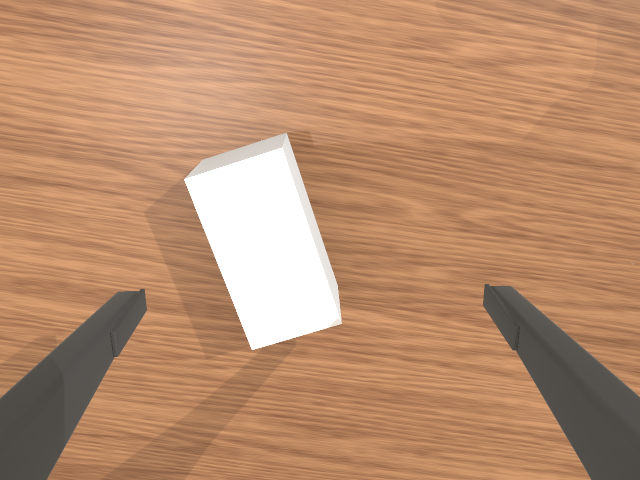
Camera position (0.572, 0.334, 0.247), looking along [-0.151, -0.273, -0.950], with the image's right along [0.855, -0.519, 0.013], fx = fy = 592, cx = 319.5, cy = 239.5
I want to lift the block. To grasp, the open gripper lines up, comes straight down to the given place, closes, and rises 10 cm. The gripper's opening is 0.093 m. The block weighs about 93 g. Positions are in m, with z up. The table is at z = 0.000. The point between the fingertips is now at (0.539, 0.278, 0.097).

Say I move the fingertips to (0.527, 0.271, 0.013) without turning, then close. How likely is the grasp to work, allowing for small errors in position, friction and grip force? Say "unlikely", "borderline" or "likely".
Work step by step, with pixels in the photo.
Open fingertips: (186, 244) and (410, 241)
Their height above the table: 0.013 m
Way in: clear.
The fingers overlap it by 0.025 m from their tips.
Width at the pads: 0.040 m
Once gripped, the pads press on it about 15° from head-on.
Weight: about 93 g
Center of mass: (269, 238), 0.004 m horizontally from the middle of where it's gripped
The pads can hold that.
Answer: likely
